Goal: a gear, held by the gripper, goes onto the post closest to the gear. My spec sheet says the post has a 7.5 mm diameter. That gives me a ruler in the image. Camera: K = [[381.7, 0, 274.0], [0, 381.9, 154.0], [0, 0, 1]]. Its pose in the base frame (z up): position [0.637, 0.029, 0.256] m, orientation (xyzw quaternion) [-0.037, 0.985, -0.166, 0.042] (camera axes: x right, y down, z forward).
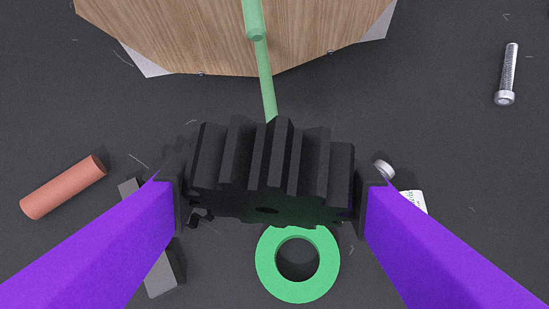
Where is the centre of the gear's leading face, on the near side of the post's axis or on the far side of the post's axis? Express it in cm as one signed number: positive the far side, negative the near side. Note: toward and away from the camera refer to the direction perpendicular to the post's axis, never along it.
0.23
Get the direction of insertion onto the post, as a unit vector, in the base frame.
[0.23, -0.97, 0.00]
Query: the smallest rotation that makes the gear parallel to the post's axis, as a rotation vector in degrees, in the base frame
[-3, -1, 15]
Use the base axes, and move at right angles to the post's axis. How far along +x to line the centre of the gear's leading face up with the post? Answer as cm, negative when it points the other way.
-0.01
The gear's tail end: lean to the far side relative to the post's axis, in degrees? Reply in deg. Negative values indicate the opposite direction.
-2
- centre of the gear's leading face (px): (274, 152)
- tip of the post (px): (257, 38)
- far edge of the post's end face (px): (257, 41)
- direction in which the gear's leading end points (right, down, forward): [0.12, -0.92, 0.36]
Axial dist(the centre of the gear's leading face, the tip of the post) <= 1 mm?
no
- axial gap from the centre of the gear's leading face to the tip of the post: 4.44 cm
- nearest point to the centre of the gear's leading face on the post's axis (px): (274, 150)
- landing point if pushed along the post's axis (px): (257, 42)
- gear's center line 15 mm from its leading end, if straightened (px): (281, 196)
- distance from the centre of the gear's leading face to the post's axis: 0.23 cm
